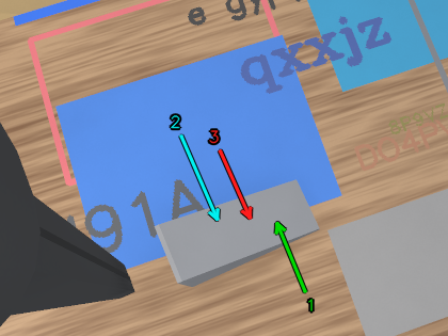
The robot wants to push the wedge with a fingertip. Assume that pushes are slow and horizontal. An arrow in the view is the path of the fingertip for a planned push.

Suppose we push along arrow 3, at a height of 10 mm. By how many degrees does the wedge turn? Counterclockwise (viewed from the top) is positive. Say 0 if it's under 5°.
-25
